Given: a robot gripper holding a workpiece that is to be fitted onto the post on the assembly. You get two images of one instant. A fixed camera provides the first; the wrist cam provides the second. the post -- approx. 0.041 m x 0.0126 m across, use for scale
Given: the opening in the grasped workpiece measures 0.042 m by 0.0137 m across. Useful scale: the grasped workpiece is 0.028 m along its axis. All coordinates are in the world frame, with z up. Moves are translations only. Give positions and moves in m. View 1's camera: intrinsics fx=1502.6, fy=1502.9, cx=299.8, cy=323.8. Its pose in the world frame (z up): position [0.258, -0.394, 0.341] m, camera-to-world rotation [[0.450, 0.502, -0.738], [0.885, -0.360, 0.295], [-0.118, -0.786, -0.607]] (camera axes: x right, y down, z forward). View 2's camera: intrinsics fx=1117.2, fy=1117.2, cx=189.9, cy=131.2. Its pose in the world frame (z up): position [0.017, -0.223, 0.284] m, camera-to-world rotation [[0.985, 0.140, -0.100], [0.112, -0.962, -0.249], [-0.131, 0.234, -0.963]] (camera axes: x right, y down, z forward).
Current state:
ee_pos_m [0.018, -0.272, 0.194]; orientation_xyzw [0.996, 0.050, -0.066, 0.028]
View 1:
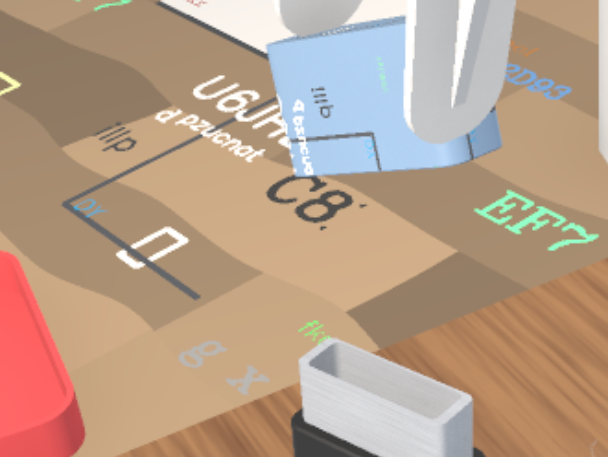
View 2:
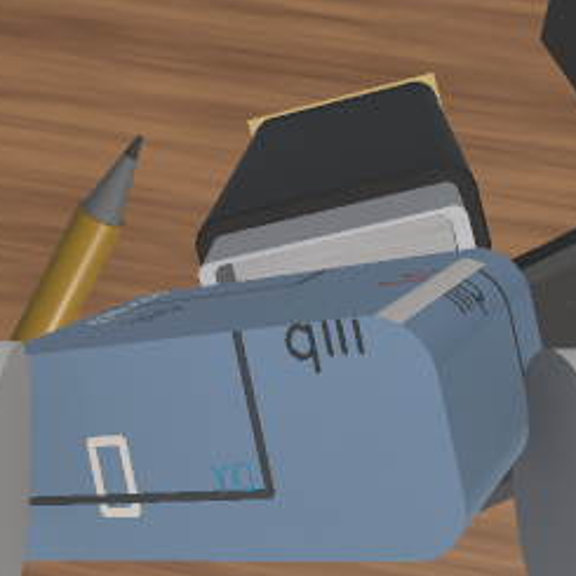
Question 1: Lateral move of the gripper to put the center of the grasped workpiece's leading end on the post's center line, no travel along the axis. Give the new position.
[0.020, -0.278, 0.194]
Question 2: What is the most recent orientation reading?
[0.996, 0.050, -0.066, 0.028]
